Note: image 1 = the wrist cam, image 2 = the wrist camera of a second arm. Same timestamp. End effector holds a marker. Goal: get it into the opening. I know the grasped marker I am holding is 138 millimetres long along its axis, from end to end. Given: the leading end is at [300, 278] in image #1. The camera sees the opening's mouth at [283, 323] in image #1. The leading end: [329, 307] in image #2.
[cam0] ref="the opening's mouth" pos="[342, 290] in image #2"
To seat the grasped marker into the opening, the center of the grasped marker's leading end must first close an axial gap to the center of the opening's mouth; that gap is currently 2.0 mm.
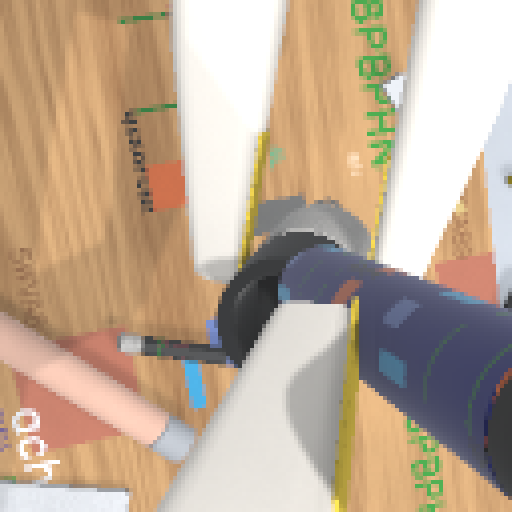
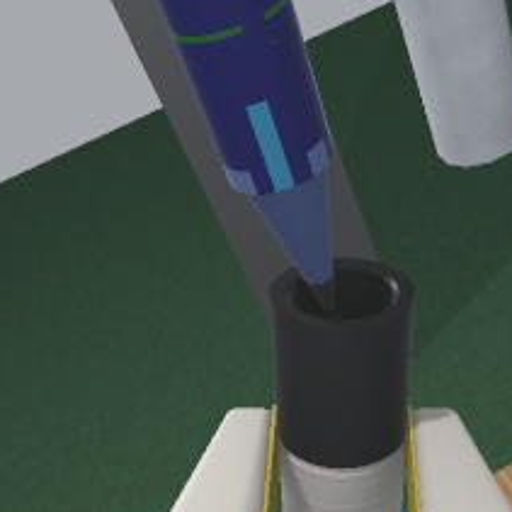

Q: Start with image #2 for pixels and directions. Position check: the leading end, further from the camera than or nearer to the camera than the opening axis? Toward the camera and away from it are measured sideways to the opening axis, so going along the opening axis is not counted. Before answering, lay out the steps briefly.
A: Image #2: leading end at [329, 307], opening at [342, 290]
Image #1: leading end at [300, 278], opening at [283, 323]
Let g be the gap along the axis, d the offset away from image #2's camera, and s the offset to the right in image #2
s ≈ -1.8 mm
In image #2 it looks -2.2 mm out along the axis: 0.88 g + 0.48 d = -2.2
In image #1 it looks -7.6 mm out along the axis: 0.27 g + 0.9 d + 0.34 s = -7.6
Solving: g = 2.1 mm, d = -8.4 mm
So: nearer
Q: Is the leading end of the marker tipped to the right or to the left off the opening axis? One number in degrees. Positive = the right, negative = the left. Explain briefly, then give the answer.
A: Leading end at [329, 307]
30 mm back along its center line: [260, 102]
If it were straight, that would be at [327, 77]
The difference has a component of 66.2 px to the left
At about 8.74 px/mm, that's 66.2 / 8.74 = 7.6 mm
Its tail end leans asin(7.6 / 30) = 15° that way, so its leading end points to the right
So: +15
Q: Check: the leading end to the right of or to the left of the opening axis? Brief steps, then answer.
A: Leading end at [329, 307], opening at [342, 290]
Gap along the axis ≈ 2.0 mm
Pushed straight in, it lands at [330, 319]
Its miss has a component of 12.2 px to the left
Scale that way ≈ 6.92 px/mm
Offset = 12.2 / 6.92 = 1.8 mm
So: left
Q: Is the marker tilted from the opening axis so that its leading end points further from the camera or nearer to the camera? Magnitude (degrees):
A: 9° further
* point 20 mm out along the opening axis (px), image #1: [264, 354]
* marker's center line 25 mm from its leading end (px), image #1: [327, 293]
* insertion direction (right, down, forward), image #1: [0.03, -0.28, 0.96]
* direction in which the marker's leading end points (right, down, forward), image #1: [-0.25, -0.16, 0.96]
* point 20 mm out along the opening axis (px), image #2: [342, 155]
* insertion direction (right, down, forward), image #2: [0.00, 0.77, 0.64]
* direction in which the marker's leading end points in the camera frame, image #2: [0.25, 0.64, 0.73]
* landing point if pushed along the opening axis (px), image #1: [301, 275]
